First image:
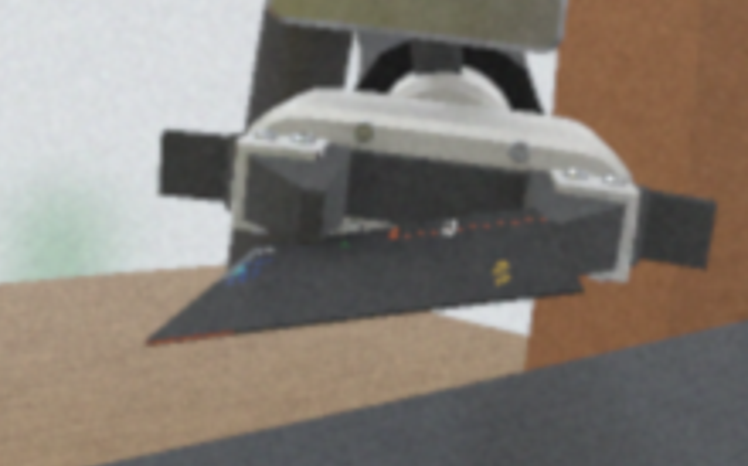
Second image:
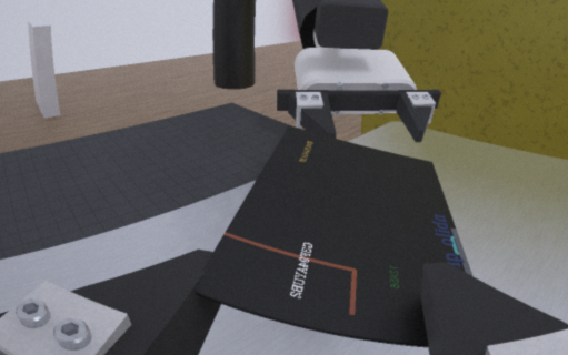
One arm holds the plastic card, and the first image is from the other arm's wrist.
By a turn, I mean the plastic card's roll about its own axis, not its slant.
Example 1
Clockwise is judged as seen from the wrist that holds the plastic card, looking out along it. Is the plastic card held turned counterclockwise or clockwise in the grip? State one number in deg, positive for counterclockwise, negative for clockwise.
-15
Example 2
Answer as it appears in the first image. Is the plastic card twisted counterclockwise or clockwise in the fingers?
Counterclockwise
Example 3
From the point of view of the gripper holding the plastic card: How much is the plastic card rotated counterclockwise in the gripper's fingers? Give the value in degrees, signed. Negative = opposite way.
-15
